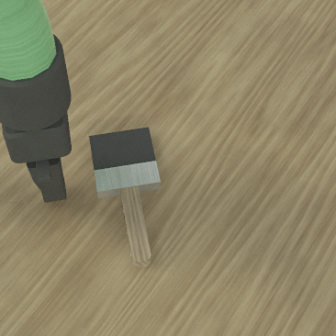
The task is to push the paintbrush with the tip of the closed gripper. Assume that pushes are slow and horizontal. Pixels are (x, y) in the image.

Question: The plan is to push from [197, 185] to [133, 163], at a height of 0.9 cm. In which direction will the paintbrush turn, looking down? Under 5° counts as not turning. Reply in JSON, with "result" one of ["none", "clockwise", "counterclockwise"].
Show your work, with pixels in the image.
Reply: In the image, it goes mostly left.
The center of mass is at [127, 181].
The push's line passes above the center of mass.
Pushing left, above the center of mass, turns it counterclockwise.
Answer: {"result": "counterclockwise"}
